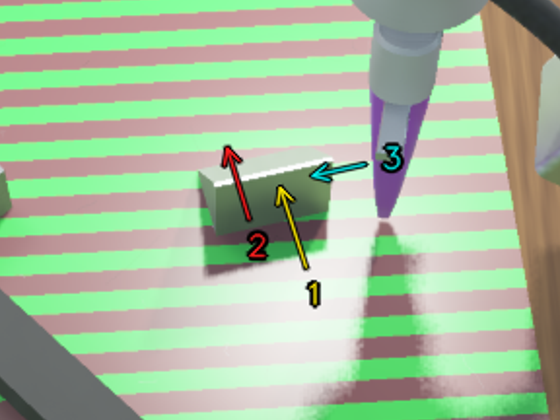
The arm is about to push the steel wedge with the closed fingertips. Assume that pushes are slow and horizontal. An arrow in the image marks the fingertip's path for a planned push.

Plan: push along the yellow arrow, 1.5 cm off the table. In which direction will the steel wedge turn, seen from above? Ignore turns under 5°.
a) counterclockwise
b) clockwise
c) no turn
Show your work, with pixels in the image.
The push goes from [306, 267] to [280, 187].
In the image, it goes mostly up.
The center of mass is at [266, 183].
The push's line passes right of the center of mass.
Pushing up, right of the center of mass, turns it counterclockwise.
Answer: a
